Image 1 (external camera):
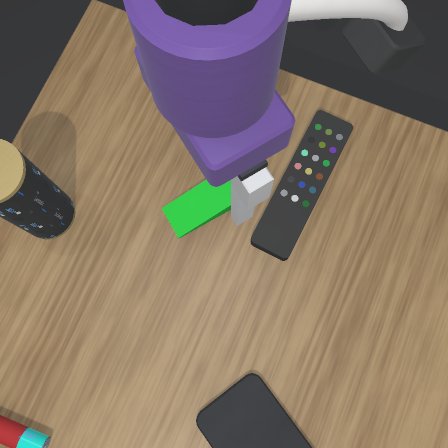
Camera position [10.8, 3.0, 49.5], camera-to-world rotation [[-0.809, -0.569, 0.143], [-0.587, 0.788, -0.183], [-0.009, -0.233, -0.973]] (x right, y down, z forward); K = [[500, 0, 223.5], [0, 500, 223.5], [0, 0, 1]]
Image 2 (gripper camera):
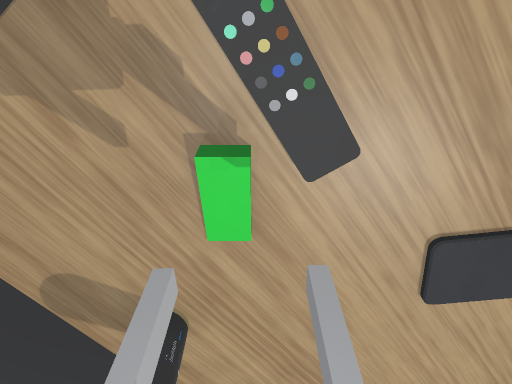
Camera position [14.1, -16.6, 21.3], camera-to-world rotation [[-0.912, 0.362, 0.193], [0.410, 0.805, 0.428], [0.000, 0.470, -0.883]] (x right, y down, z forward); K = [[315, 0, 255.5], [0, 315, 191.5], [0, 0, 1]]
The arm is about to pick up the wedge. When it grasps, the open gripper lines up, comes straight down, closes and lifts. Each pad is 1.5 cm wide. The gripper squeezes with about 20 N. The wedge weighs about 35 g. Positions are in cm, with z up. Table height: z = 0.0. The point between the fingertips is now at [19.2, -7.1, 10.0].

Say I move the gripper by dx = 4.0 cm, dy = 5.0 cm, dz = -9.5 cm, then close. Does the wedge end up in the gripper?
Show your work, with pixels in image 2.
Open fingertips: [191, 254] and [265, 253]
Their height above the table: 0.6 cm
Way in: clear.
Between the pads: nothing. They close 1.4 cm to the side of it.
Answer: No.

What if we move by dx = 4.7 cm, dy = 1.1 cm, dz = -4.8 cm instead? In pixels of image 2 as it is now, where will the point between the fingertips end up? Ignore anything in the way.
[185, 259]

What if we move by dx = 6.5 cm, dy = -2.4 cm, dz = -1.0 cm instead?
[105, 271]
